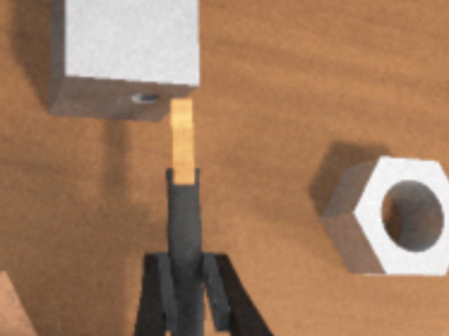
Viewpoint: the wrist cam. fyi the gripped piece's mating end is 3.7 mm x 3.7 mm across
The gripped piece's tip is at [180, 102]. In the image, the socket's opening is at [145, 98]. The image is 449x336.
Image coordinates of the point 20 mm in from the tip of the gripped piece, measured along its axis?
[183, 208]

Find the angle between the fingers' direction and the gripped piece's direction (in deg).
58

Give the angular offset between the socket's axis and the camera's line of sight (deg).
72

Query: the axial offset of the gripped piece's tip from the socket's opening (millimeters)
2.7

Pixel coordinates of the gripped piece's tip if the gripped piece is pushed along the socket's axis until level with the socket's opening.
[180, 88]

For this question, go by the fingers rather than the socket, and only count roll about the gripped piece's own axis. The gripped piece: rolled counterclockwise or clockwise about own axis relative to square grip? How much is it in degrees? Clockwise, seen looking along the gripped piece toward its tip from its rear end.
Can't tell exactly from this view: probably between 49 degrees clockwise and 7 degrees counterclockwise. I'd look again from closer, or from another side.

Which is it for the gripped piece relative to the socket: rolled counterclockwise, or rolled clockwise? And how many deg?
Unclear from this view: probably between 19 degrees clockwise and 37 degrees counterclockwise. I'd look again from closer, or from another side.

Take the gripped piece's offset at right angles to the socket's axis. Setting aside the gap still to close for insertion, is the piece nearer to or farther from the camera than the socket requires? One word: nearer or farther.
nearer

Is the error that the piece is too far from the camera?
No

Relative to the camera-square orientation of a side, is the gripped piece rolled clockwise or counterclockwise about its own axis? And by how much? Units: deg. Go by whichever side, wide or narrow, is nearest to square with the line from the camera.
Unclear from this view: somewhere between 17 degrees clockwise and 39 degrees counterclockwise. A closer look or another angle would help.
